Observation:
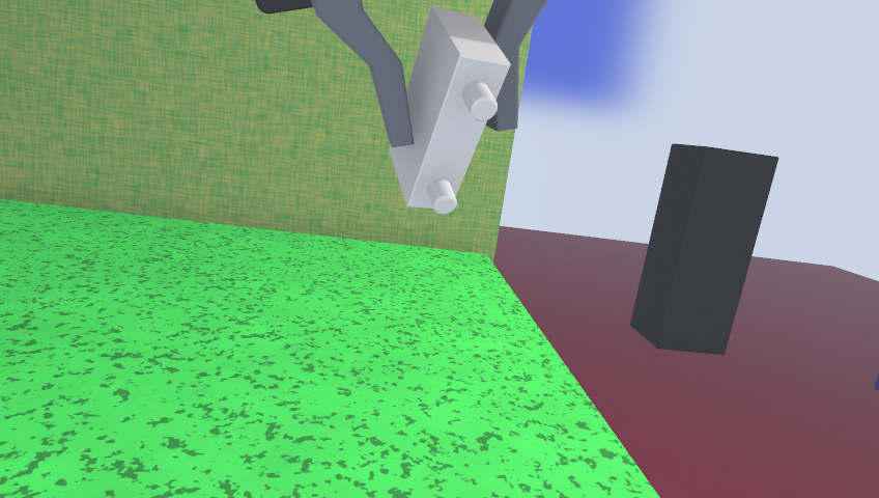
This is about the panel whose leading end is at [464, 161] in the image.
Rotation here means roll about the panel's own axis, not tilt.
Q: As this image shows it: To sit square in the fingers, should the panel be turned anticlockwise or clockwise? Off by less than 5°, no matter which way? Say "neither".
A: anticlockwise

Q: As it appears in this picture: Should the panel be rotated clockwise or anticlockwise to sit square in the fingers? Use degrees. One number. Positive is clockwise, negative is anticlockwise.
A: -21.0

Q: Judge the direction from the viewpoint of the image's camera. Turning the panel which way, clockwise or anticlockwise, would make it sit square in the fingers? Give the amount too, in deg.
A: 21.0° anticlockwise
